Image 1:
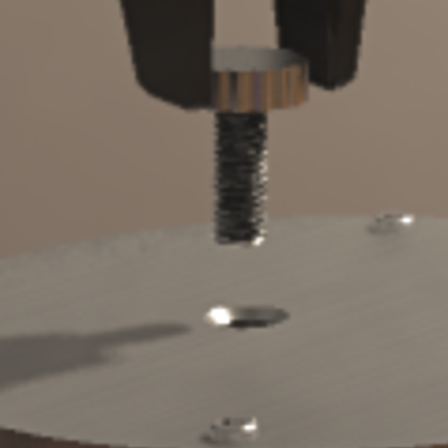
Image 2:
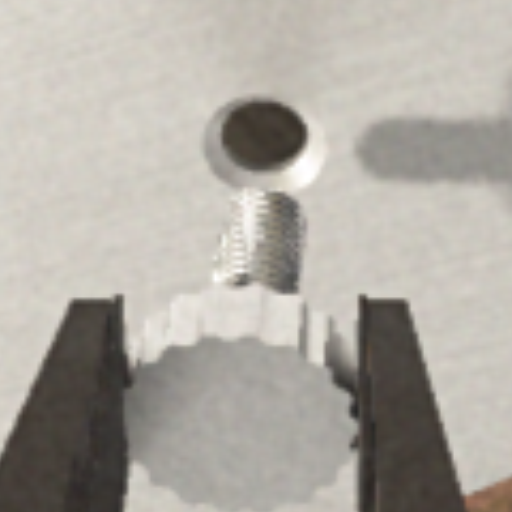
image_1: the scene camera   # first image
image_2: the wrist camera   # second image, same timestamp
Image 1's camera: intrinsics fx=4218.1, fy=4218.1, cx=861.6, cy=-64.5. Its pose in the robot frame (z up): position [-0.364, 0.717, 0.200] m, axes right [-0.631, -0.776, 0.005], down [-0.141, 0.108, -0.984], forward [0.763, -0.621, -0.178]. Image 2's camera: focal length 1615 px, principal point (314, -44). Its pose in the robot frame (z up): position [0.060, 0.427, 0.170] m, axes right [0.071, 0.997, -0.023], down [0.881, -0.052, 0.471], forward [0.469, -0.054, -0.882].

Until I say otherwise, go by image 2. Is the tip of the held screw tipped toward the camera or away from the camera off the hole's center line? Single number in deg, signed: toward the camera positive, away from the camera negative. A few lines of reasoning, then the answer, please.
Tip at (265, 219)
20 mm back along its center line: (245, 367)
If it were straight, that would be at (253, 368)
The difference has a component of 0.1 px away from the camera
At about 9.22 px/mm, that's 0.1 / 9.22 = 0.0 mm
Its rear end leans asin(0.0 / 20) = 0° that way
=> 0
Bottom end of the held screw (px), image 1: (239, 240)
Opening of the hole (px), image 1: (246, 317)
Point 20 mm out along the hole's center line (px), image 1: (243, 182)
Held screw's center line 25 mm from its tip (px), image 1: (241, 70)
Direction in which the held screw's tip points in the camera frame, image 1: [-0.03, 0.99, 0.16]
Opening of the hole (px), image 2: (264, 146)
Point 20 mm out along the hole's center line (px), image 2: (252, 275)
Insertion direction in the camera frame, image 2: [0.02, -0.47, 0.88]
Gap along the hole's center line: 11.5 mm
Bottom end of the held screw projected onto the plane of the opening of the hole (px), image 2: (271, 148)
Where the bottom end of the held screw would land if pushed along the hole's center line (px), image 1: (241, 317)
